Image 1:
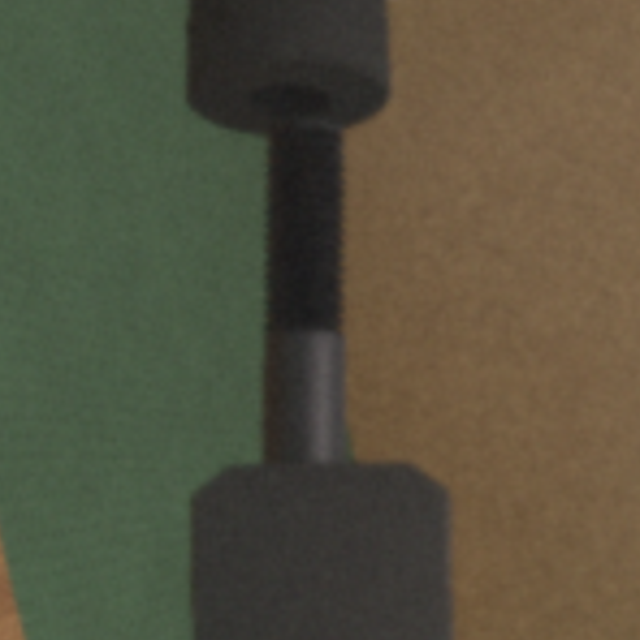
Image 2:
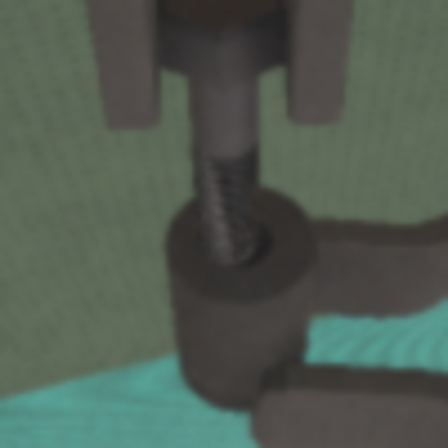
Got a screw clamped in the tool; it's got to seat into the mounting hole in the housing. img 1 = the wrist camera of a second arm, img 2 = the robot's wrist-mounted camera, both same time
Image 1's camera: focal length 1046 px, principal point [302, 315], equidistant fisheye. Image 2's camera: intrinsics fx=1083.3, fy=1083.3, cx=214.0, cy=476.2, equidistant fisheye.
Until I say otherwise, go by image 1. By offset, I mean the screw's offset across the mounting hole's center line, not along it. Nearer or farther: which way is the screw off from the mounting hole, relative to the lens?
Farther
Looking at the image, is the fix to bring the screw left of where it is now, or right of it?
The fix is to bring it left.
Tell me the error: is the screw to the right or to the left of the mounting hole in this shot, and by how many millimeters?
To the right, 1.2 millimeters
